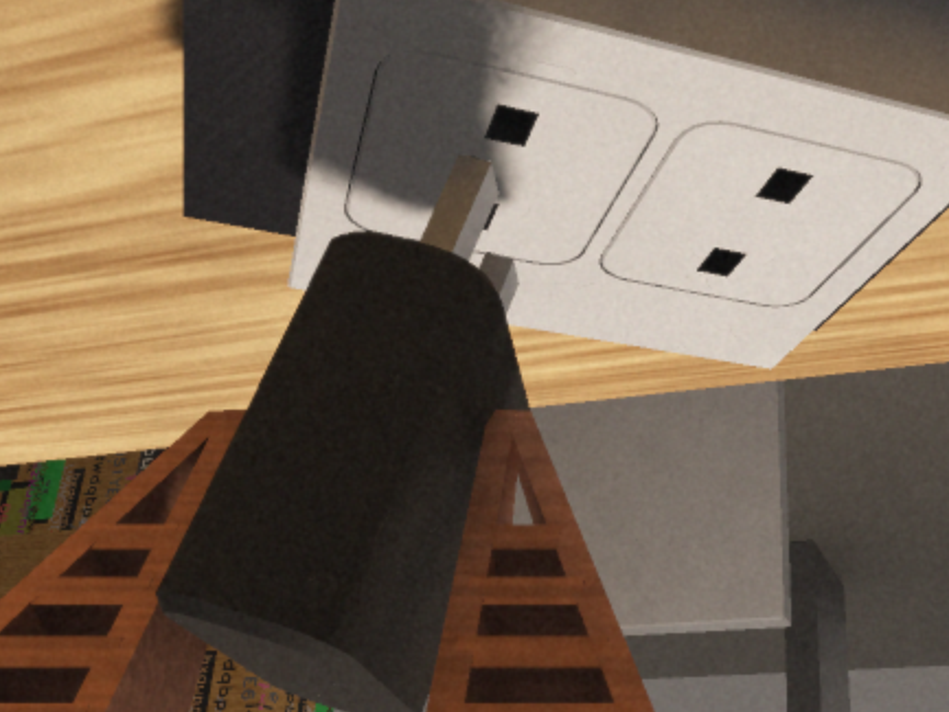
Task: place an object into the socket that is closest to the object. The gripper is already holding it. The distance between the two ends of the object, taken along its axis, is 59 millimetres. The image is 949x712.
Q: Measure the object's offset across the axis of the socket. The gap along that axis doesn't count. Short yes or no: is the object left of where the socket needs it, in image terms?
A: No
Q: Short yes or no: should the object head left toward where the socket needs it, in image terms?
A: Yes
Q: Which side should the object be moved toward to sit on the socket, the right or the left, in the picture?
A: left
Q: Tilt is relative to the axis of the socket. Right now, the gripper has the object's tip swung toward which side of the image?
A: Right
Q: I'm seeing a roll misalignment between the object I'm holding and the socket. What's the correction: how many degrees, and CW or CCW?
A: 20° CW
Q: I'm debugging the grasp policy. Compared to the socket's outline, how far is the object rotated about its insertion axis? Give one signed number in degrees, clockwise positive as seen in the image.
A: -20°
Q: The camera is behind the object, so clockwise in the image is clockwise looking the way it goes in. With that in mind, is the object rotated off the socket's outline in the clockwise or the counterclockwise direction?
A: It's rotated off in the counterclockwise direction.
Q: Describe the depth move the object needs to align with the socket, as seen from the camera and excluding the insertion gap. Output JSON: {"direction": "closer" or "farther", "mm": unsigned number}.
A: {"direction": "farther", "mm": 3.4}
